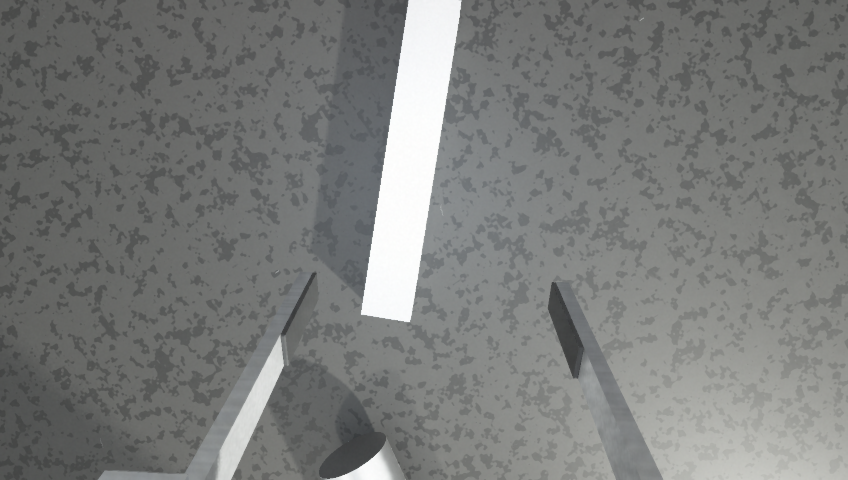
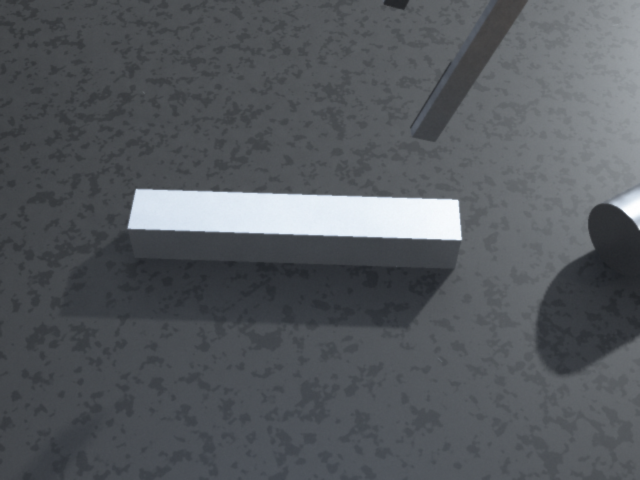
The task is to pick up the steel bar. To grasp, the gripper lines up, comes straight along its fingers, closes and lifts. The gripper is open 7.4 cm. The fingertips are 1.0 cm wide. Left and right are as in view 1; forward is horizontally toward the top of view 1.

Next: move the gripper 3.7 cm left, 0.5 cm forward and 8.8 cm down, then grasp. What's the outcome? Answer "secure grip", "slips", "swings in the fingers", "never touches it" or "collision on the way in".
swings in the fingers
